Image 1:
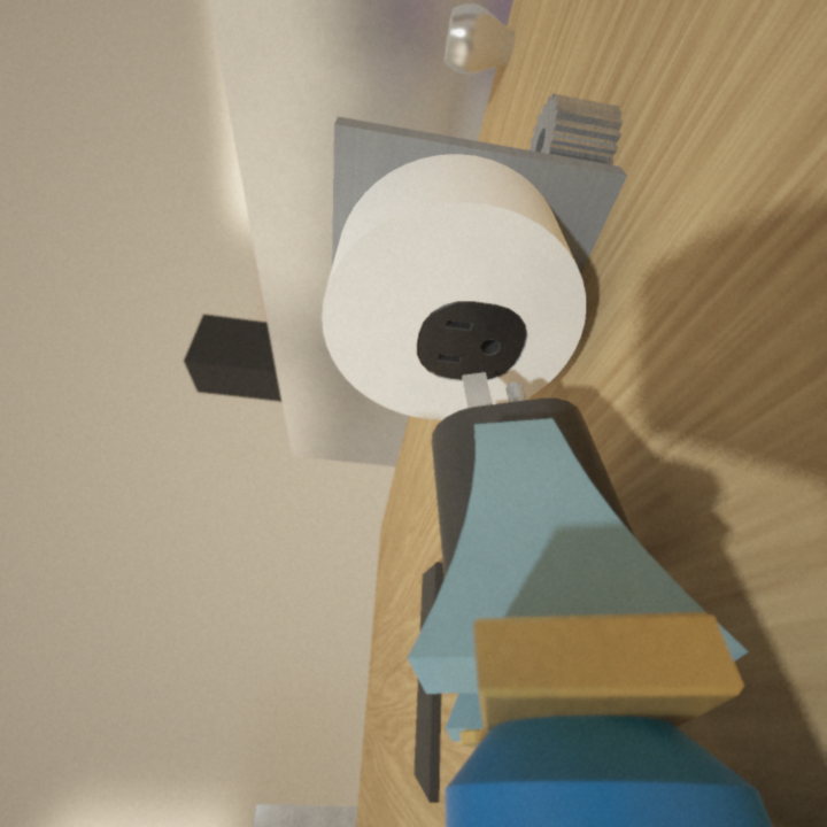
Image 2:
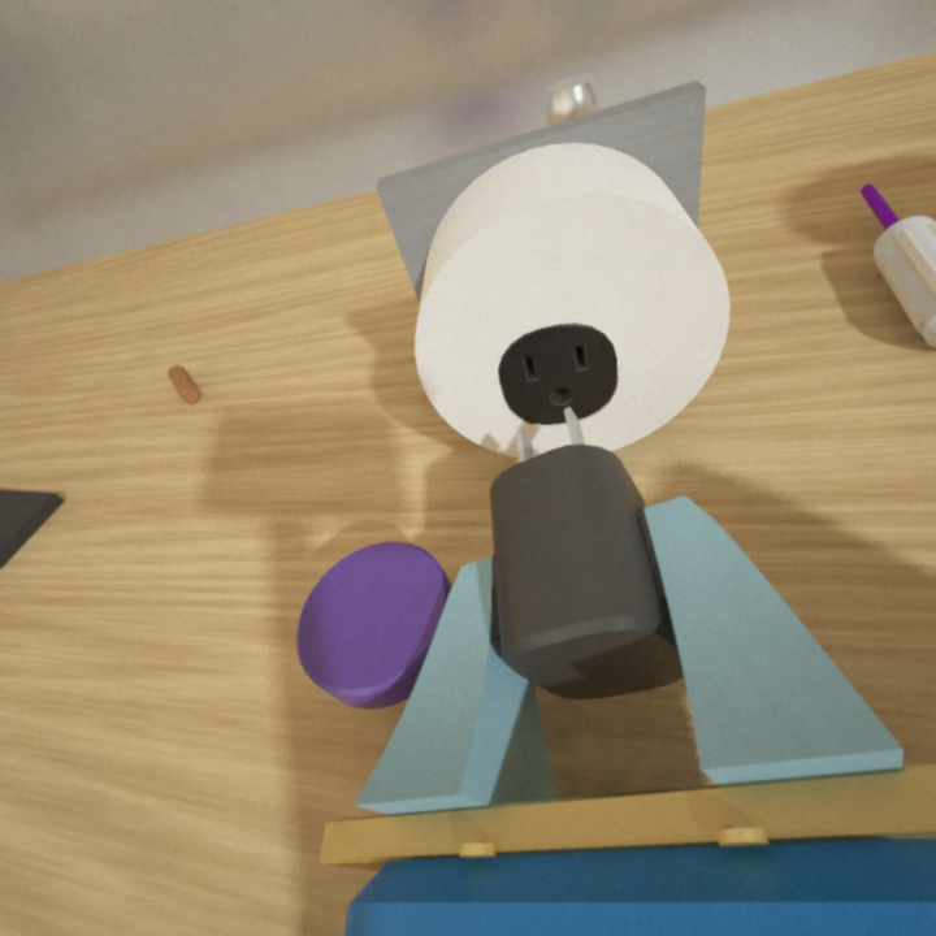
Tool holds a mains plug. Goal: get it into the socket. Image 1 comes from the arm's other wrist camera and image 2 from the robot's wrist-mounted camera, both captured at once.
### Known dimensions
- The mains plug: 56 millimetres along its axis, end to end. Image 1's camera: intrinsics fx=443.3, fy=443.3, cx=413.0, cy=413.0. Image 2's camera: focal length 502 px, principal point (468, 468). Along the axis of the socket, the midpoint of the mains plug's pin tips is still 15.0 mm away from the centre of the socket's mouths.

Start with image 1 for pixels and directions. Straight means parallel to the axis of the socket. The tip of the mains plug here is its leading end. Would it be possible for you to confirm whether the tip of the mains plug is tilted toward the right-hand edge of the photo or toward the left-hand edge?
It is tilted toward the left-hand edge.
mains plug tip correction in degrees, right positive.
4
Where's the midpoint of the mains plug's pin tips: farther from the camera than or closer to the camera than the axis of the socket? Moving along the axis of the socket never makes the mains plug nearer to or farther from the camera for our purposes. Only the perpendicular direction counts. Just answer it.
farther
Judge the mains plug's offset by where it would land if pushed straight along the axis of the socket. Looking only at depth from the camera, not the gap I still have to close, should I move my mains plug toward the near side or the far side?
Toward the near side.
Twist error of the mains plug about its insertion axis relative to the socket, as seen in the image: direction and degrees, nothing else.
counterclockwise 16°
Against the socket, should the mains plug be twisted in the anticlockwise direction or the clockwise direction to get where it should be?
clockwise
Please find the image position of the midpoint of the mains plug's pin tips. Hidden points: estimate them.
(492, 389)
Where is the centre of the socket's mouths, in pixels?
(471, 345)
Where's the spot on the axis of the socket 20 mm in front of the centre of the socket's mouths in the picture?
(476, 392)
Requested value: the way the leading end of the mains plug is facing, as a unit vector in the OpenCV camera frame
[-0.04, -0.72, 0.70]
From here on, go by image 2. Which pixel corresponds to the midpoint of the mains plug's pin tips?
(556, 438)
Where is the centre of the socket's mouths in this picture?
(558, 379)
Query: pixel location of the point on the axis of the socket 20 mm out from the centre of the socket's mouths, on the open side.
(567, 433)
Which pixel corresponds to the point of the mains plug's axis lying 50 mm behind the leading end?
(595, 636)
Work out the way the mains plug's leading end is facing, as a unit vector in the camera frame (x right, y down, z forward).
[-0.03, -0.77, 0.64]
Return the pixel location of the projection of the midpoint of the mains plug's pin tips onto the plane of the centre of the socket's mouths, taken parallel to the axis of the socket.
(550, 399)
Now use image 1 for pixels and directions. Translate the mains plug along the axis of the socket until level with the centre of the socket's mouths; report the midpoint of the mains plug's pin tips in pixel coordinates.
(487, 355)
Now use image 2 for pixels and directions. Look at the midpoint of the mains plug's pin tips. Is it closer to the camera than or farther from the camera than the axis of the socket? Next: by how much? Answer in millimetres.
farther, 6.0 mm
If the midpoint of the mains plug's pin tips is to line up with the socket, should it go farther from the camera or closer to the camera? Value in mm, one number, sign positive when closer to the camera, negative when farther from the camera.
6.0
